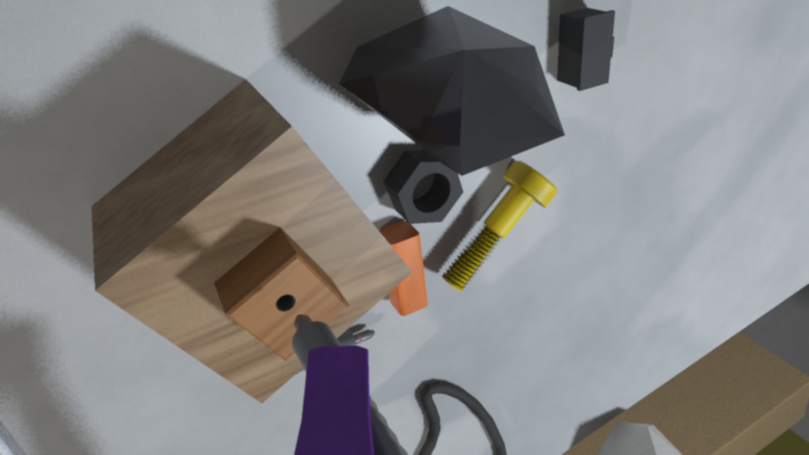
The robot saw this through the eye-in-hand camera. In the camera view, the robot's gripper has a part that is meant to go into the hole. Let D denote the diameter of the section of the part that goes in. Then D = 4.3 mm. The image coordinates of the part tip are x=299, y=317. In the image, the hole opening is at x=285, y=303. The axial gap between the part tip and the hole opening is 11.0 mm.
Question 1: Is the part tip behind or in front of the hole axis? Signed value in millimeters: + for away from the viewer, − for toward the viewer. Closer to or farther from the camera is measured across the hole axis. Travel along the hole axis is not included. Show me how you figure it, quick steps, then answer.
Tip at x=299, y=317, hole at x=285, y=303
Gap along the axis ≈ 11.0 mm
Pushed straight in, it lands at x=286, y=293
Its miss has a component of 8.1 px toward the viewer
Scale that way ≈ 3.09 px/mm
Offset = 8.1 / 3.09 = 2.6 mm
=> -2.6
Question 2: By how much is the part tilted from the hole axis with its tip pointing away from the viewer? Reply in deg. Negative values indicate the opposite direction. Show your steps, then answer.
Tip at x=299, y=317
30 mm back along its center line: x=343, y=392
If it were straight, that would be at x=344, y=400
The difference has a component of 7.3 px toward the viewer
At about 3.41 px/mm, that's 7.3 / 3.41 = 2.1 mm
Its tail end leans asin(2.1 / 30) = 4° that way, so its tip points away from the viewer
=> 4
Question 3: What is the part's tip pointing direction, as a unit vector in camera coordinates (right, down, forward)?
[-0.44, -0.37, 0.82]
